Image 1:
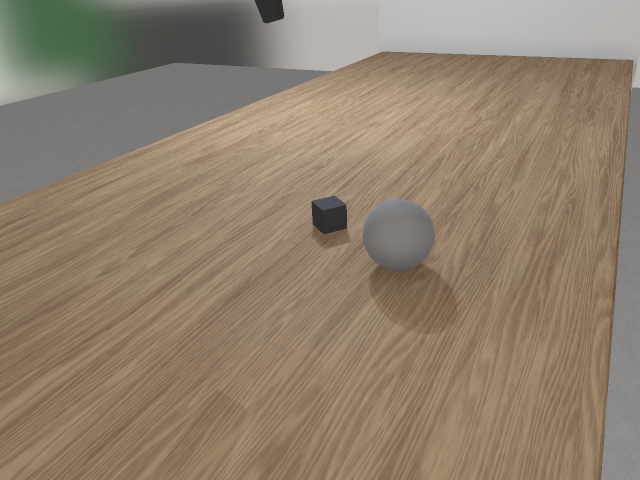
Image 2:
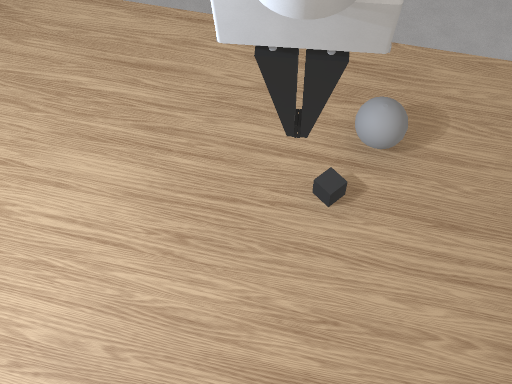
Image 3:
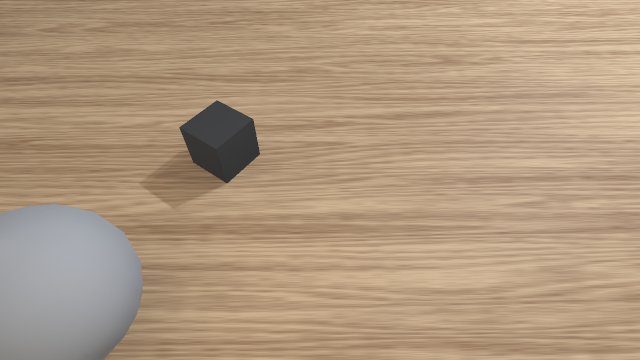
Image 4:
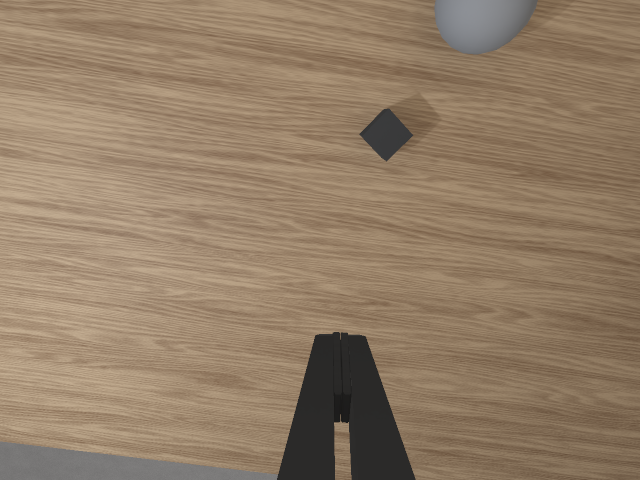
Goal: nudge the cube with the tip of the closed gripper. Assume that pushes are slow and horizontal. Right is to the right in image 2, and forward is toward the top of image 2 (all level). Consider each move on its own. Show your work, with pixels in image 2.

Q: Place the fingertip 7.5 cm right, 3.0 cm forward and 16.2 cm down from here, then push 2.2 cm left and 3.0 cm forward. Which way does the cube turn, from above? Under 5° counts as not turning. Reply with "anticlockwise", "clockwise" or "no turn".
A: Center of mass: (329, 187)
Path: (362, 204) to (339, 180)
Looking along the push, its line passes 1.1 cm right of the center of mass.
Pushing on the right turns it counterclockwise.
Answer: anticlockwise

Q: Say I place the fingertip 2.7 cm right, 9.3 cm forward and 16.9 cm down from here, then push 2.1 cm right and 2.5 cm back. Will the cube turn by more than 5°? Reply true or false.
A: Center of mass: (329, 187)
Path: (312, 159) to (333, 177)
Looking along the push, its line passes 1.2 cm left of the center of mass.
Pushing on the left turns it clockwise.
Answer: true

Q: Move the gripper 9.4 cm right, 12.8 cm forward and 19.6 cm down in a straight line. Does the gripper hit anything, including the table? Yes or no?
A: Path of the gripper's tip: (297, 129) to (367, 147)
Height above the table: 18.1 cm to -1.4 cm
After 20.3 cm, a finger hits the ball at (366, 137).
Answer: Yes
